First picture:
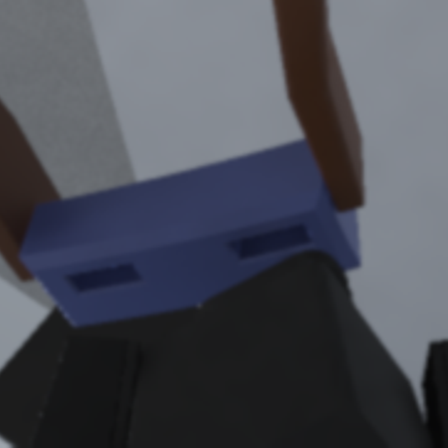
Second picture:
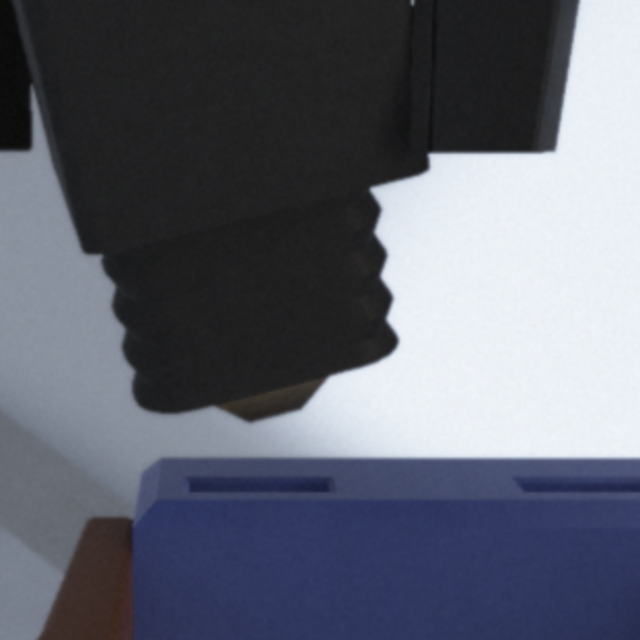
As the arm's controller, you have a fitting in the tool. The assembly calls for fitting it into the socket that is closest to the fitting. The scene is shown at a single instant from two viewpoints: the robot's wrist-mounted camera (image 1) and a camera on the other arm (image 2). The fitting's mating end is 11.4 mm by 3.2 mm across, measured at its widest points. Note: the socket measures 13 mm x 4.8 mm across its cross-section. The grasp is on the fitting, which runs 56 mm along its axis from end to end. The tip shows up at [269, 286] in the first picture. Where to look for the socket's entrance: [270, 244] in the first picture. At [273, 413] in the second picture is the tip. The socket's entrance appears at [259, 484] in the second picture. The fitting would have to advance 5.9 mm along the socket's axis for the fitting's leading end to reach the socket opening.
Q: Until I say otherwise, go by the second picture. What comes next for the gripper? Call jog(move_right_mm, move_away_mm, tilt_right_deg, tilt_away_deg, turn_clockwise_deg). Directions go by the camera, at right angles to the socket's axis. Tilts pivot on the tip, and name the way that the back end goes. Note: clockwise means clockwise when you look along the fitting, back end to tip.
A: jog(-1.3, -3.6, 10, 16, 9)

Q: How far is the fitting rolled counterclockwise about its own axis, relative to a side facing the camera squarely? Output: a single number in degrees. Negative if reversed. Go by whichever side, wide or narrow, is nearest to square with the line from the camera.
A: 8

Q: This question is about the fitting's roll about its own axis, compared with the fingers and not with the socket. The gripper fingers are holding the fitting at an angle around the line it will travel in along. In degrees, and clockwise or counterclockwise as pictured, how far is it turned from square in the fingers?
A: 31 degrees, counterclockwise

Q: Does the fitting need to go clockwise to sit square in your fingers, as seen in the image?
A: Yes
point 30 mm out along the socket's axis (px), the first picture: [265, 394]
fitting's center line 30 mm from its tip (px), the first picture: [281, 397]
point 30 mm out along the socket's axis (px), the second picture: [262, 152]
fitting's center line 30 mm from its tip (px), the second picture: [216, 102]
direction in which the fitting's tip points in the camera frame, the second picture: [0.18, 0.84, 0.52]
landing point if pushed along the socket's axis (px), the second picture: [273, 474]
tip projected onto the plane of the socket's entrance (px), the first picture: [270, 260]
